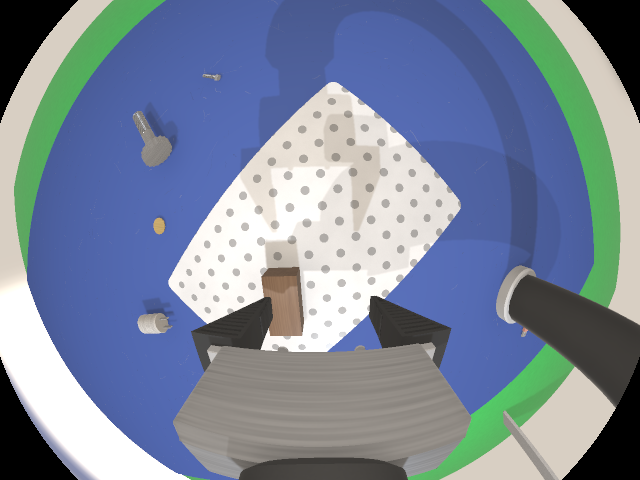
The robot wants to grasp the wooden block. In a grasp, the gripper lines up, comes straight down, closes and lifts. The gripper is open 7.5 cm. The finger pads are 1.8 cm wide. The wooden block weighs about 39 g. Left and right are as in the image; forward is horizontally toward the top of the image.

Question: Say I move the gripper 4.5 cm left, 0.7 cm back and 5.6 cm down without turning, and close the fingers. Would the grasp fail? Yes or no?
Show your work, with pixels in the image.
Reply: Open fingertips: (243, 288) and (313, 289)
Their height above the table: 1.0 cm
Way in: clear.
The fingers overlap it by 2.1 cm from their tips.
Width at the pads: 3.3 cm
Once gripped, the pads press on it head-on.
Weight: about 39 g
Center of mass: (284, 301), 1.1 cm horizontally from the middle of where it's gripped
The pads can hold that.
Answer: No

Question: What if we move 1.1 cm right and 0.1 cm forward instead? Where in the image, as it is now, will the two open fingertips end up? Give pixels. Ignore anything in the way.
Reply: (285, 307) and (382, 305)
